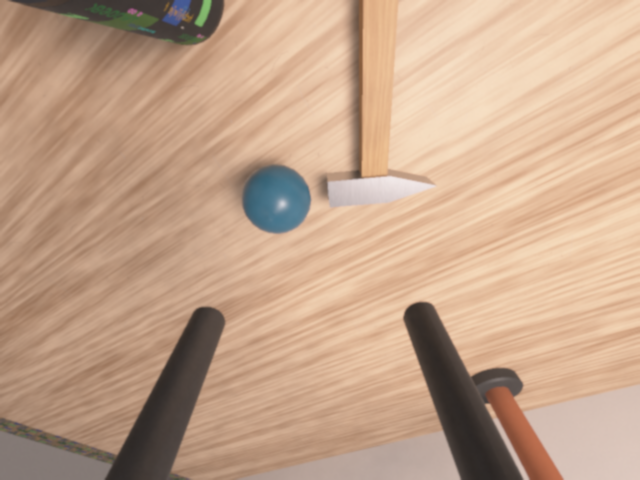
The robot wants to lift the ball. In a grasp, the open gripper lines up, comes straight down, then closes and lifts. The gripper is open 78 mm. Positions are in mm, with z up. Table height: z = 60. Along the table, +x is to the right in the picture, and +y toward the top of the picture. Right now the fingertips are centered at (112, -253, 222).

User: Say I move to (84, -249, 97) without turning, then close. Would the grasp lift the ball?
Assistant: Yes

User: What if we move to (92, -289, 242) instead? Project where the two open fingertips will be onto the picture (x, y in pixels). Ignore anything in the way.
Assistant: (183, 407) and (356, 403)

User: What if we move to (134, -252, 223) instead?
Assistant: (275, 316) and (455, 312)

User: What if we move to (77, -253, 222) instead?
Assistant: (144, 318) and (322, 314)

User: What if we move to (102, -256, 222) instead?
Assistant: (203, 321) and (379, 317)

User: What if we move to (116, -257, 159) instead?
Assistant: (262, 244) and (380, 241)

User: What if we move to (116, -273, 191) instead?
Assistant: (255, 297) and (387, 294)
